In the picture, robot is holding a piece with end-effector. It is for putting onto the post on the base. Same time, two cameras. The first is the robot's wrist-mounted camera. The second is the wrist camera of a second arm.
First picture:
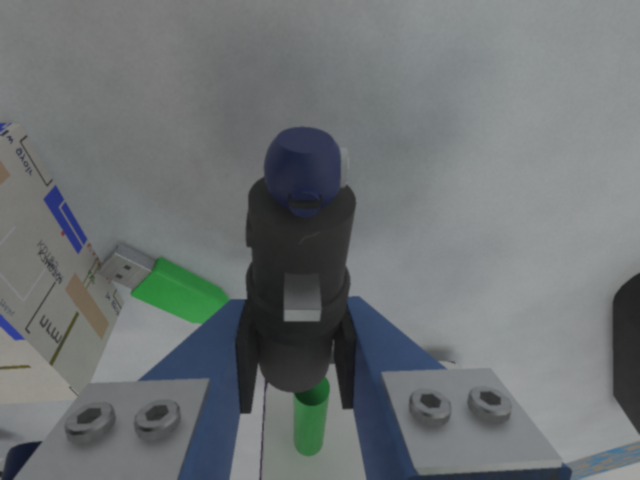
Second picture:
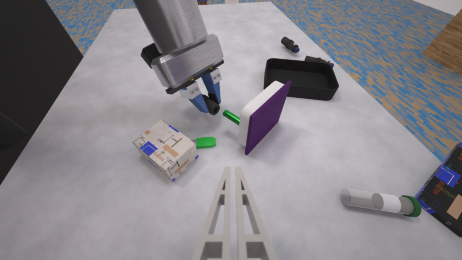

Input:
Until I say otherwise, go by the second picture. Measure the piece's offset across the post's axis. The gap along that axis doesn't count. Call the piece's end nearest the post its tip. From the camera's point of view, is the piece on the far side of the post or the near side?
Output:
The near side

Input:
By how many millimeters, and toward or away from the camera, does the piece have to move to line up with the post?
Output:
2.2 mm away from the camera.

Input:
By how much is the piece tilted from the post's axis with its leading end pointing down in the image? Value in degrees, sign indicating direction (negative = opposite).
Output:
+1
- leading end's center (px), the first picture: (294, 358)
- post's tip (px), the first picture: (311, 387)
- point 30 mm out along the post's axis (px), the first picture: (315, 325)
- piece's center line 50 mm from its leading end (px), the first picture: (302, 202)
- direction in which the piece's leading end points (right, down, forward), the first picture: [-0.07, 0.75, 0.66]
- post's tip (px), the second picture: (225, 112)
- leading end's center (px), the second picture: (215, 110)
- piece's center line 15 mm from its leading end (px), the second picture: (209, 105)
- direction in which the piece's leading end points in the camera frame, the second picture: [0.74, 0.53, -0.42]
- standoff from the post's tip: 1.44 cm
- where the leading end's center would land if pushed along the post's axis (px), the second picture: (222, 114)
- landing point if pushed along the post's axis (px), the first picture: (294, 385)

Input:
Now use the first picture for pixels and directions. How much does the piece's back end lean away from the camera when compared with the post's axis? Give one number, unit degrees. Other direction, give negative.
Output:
0
